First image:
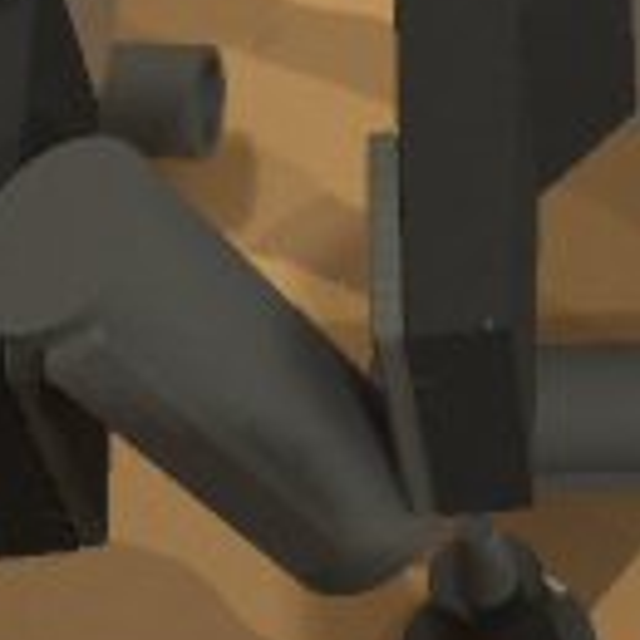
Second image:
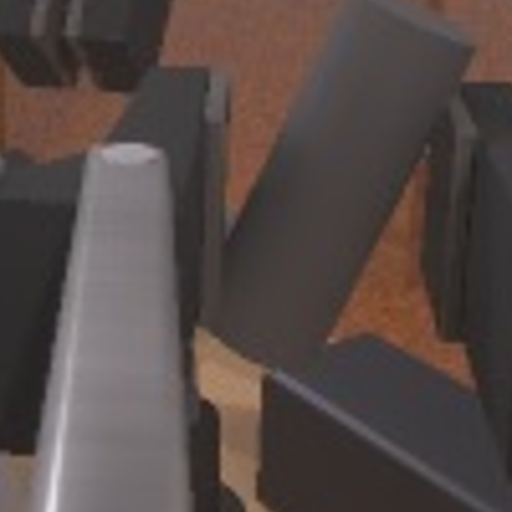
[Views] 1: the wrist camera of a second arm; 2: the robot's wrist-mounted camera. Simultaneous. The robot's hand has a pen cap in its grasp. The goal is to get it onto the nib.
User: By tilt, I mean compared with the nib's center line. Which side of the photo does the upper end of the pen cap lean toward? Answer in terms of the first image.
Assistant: The left.
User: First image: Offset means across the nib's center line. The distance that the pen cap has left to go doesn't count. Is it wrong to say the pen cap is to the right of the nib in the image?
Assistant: Yes
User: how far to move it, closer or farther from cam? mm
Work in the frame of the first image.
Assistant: closer, 2.0 mm
